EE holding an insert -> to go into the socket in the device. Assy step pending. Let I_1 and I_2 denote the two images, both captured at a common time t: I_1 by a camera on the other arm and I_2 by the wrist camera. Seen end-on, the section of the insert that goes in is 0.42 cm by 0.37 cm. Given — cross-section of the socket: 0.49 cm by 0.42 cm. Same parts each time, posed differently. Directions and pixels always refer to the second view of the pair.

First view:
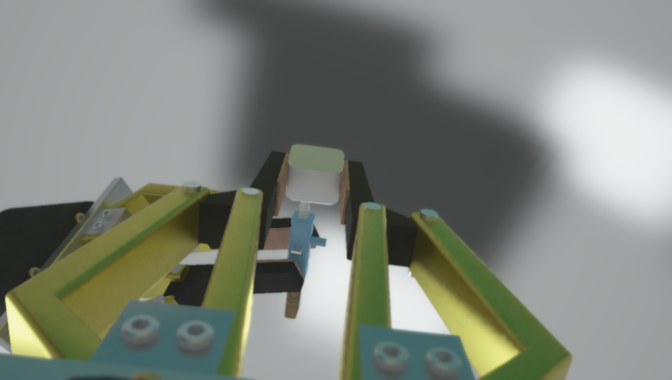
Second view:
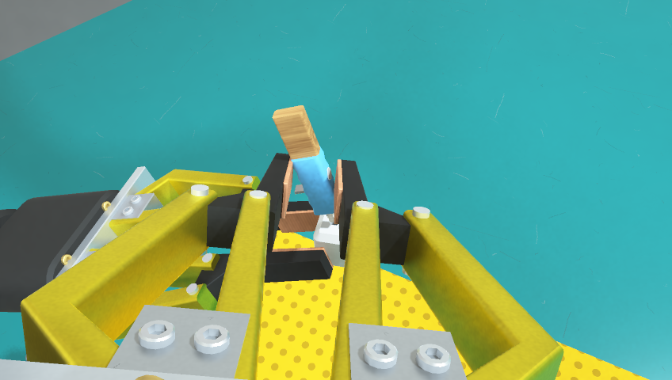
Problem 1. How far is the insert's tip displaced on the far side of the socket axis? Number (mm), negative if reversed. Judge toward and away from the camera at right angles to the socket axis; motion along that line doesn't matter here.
-2.0

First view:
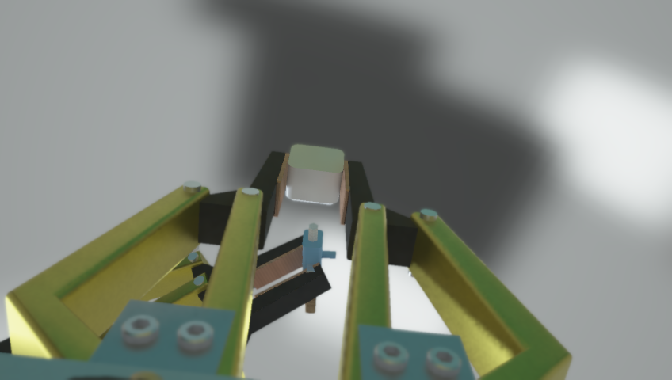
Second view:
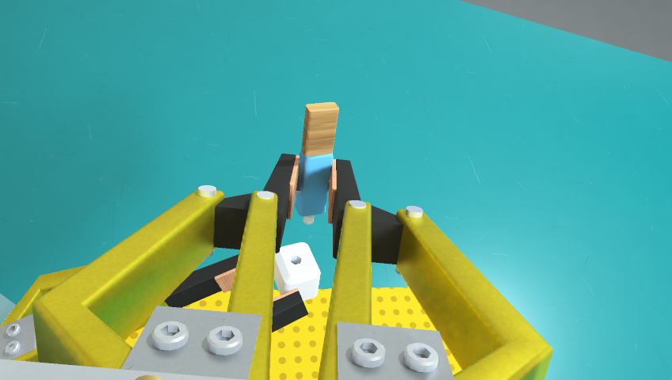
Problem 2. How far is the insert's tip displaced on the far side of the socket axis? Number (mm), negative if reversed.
3.9

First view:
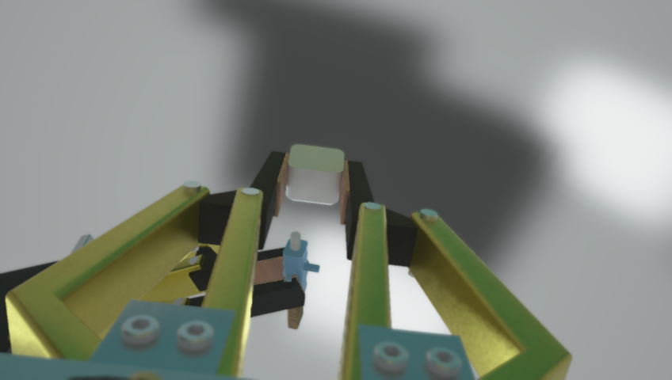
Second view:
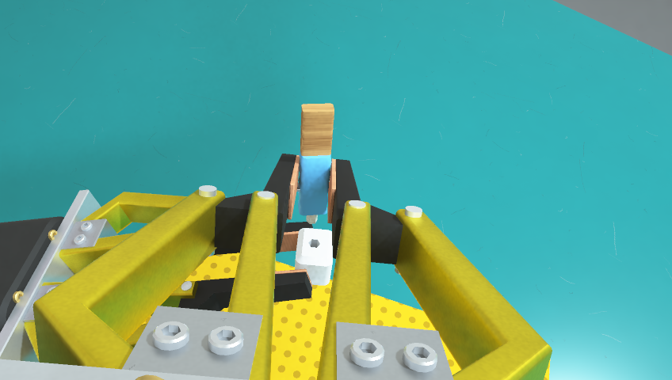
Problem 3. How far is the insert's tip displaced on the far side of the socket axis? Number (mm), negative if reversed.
-4.3
